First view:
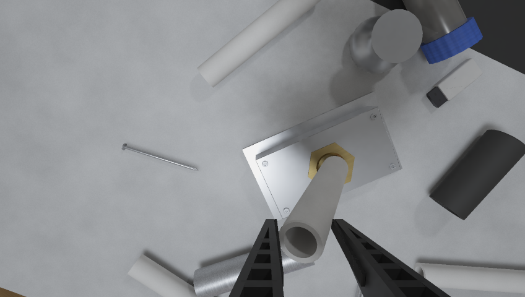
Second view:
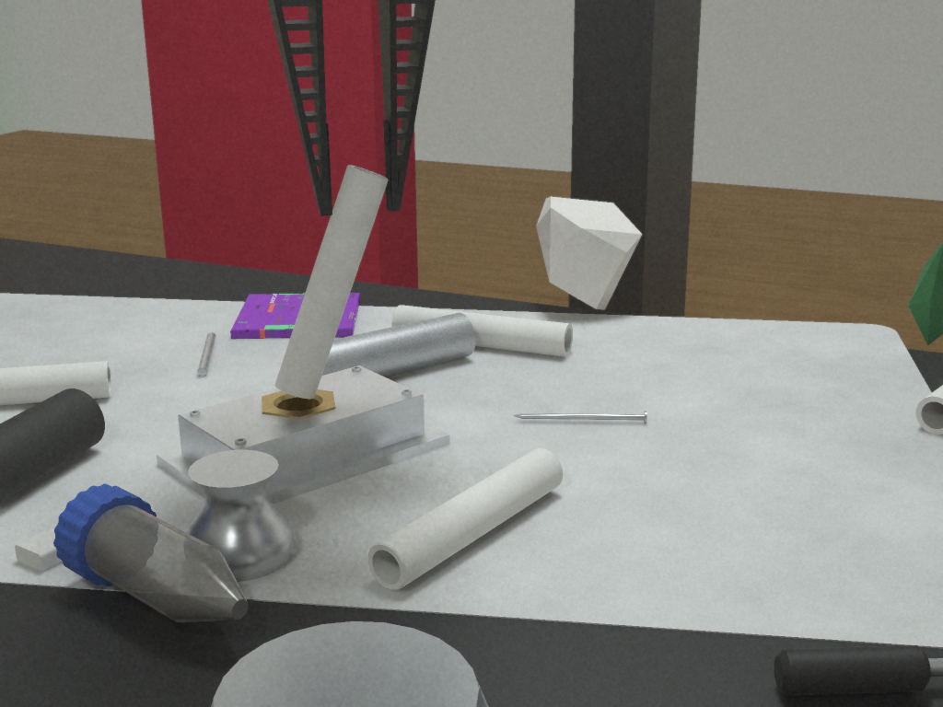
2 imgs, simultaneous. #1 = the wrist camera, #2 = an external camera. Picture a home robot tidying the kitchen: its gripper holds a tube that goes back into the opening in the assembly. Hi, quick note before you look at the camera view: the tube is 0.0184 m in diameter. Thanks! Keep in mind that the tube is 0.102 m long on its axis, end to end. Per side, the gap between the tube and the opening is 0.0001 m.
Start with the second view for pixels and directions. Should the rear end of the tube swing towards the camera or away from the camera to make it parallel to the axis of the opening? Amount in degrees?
towards, 6°
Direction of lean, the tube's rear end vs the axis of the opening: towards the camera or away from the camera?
away
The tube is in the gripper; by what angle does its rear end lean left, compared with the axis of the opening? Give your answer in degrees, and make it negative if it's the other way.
-21
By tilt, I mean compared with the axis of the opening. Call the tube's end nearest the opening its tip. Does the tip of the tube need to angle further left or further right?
Further right
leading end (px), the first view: (334, 168)
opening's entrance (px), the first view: (331, 167)
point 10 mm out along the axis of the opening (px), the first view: (334, 170)
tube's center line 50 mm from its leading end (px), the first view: (322, 193)
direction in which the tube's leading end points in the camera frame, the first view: [0.37, -0.21, 0.90]
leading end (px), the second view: (294, 390)
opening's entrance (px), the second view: (298, 401)
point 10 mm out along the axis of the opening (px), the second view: (296, 380)
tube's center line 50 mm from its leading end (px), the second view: (330, 284)
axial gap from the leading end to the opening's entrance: 5.4 mm
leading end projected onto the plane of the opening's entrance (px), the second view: (295, 402)
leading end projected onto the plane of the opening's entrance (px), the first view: (333, 166)
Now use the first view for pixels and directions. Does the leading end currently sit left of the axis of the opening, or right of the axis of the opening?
right
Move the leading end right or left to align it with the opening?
left
